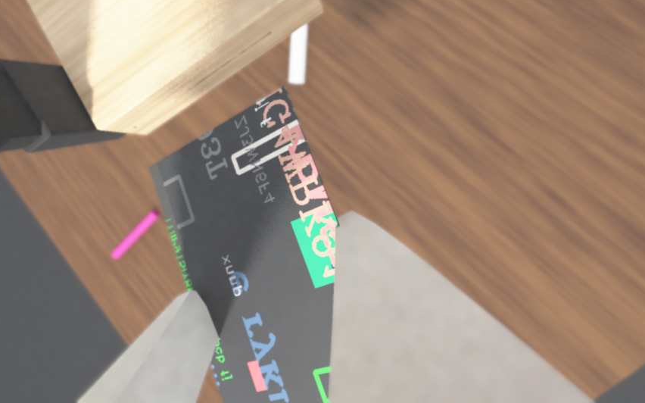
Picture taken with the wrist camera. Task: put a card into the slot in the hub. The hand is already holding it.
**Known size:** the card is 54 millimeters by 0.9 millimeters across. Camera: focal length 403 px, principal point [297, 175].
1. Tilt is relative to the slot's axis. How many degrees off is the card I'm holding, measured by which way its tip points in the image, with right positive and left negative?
10°
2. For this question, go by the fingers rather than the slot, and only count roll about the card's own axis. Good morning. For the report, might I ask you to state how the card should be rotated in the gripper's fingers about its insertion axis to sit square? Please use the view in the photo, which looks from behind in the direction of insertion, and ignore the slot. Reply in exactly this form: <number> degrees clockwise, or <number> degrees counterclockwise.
13 degrees clockwise
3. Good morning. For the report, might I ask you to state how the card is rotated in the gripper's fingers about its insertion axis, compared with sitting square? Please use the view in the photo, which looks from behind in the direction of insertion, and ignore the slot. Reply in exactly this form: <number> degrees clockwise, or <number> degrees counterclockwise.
13 degrees counterclockwise
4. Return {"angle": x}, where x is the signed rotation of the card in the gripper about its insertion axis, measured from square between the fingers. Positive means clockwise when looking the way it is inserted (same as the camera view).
{"angle": -13}
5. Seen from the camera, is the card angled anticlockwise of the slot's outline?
Yes
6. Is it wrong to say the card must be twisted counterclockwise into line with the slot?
Yes
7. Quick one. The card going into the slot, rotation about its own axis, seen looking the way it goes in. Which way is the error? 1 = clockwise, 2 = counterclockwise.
2
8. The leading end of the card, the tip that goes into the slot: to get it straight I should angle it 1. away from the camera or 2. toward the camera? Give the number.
2
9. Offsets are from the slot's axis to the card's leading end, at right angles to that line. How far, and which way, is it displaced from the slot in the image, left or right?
4.5 mm left
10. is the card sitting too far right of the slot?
no
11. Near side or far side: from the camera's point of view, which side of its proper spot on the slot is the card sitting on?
Near side
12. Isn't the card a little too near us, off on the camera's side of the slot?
Yes
